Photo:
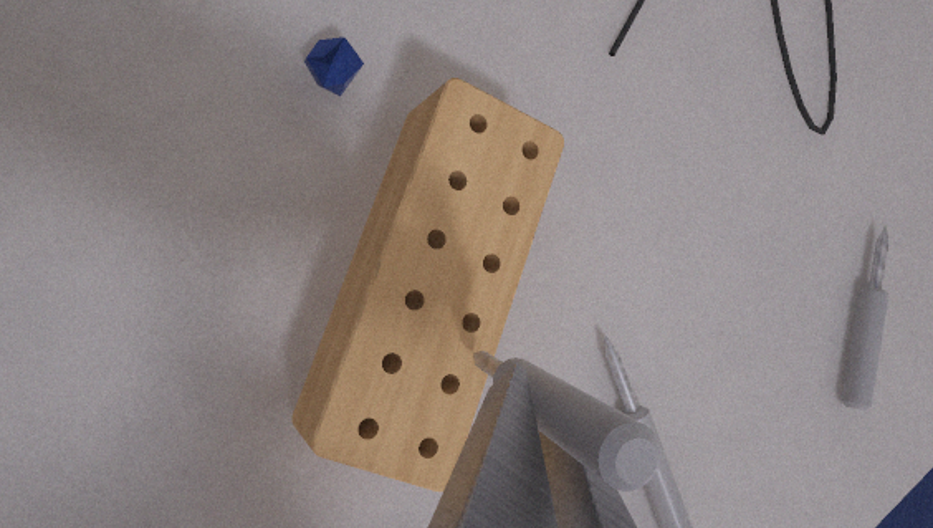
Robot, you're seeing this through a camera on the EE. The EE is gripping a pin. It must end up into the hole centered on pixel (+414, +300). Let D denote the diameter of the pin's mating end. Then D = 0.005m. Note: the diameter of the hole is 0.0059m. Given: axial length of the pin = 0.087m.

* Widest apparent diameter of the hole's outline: 21 px
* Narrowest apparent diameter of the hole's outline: 19 px
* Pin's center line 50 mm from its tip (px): (543, 400)
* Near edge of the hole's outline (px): (405, 298)
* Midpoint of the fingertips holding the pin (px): (530, 394)
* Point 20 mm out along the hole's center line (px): (439, 301)
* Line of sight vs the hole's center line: 19°
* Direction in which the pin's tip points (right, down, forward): [-0.25, -0.06, 0.97]
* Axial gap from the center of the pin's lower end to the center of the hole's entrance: 1.2 mm
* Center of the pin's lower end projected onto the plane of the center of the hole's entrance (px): (472, 353)
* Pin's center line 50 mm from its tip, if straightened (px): (566, 374)
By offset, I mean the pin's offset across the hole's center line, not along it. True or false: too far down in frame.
True
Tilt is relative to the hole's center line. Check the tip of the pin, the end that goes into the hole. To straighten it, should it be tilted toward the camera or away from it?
Toward the camera
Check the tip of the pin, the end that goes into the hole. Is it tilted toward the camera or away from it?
Away from it
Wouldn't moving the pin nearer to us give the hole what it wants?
Yes
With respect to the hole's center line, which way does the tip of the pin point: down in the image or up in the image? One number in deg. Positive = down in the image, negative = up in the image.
-7
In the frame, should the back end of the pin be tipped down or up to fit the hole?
up
